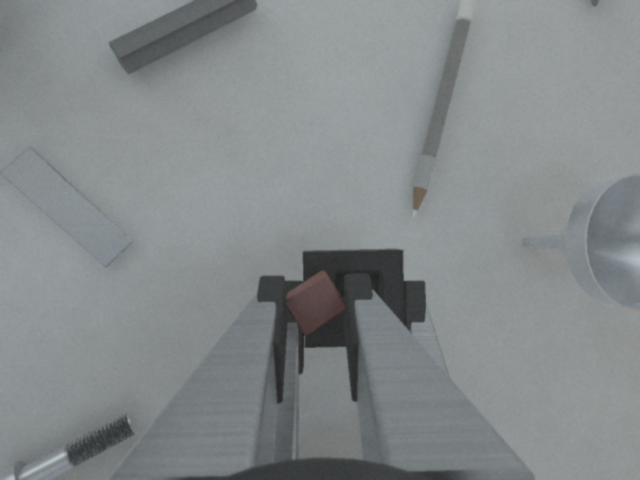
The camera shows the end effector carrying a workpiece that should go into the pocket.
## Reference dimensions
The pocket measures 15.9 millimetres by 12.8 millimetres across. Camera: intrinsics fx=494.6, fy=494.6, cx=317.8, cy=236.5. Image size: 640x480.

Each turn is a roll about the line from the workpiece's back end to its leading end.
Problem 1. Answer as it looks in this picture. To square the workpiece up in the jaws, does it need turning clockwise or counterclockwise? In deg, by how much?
Clockwise, 32°
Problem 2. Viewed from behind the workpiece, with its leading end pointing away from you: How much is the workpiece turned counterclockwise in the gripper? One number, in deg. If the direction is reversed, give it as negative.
32
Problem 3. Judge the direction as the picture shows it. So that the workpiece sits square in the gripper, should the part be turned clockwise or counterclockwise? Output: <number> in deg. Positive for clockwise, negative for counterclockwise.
32
